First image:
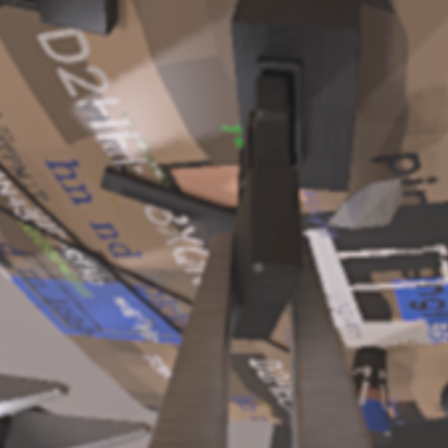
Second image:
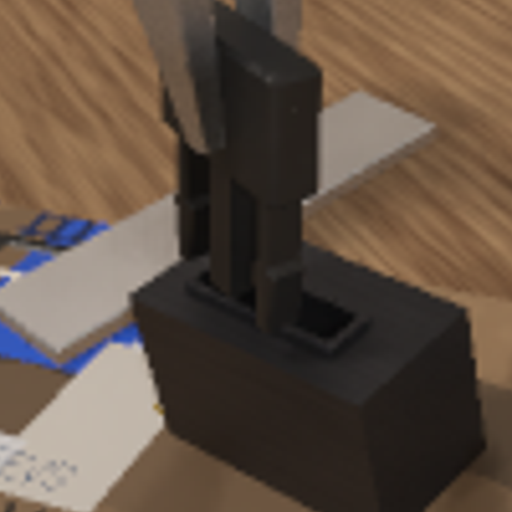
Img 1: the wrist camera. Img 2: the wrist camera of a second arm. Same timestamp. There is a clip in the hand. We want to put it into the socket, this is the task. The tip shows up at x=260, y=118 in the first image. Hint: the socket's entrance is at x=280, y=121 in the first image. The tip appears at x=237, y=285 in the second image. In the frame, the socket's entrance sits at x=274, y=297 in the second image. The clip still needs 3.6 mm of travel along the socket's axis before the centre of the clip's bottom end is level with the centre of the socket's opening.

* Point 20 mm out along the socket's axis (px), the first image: x=266, y=185
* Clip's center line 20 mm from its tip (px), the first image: x=261, y=190
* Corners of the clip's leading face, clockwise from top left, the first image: x=256, y=75, x=286, y=78, x=264, y=156, x=238, y=153
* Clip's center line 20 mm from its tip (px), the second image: x=237, y=184
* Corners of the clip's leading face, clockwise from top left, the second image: x=177, y=253, x=211, y=242, x=300, y=319, x=265, y=333
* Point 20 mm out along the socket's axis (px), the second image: x=253, y=202
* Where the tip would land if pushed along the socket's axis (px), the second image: x=241, y=302
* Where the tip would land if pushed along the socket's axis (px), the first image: x=263, y=108

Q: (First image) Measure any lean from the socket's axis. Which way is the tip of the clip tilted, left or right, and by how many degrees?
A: Left, 10 degrees

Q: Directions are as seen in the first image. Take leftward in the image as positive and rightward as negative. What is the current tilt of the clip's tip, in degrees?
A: 10°

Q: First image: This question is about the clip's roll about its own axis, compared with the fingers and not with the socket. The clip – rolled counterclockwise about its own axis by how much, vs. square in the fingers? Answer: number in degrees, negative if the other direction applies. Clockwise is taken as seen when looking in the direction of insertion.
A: -9

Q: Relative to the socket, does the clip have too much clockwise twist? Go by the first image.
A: Yes.

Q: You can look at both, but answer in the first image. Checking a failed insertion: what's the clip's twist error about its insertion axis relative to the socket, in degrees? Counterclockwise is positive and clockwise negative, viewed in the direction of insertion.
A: -13°

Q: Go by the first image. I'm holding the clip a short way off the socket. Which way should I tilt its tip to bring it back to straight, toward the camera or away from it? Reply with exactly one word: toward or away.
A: away

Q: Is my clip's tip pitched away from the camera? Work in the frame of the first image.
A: No.

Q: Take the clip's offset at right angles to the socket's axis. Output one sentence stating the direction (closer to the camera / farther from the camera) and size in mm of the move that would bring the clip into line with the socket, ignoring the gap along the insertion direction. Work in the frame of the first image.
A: Move it 3 mm farther from the camera.

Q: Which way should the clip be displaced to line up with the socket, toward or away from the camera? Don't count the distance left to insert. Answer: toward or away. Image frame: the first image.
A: away
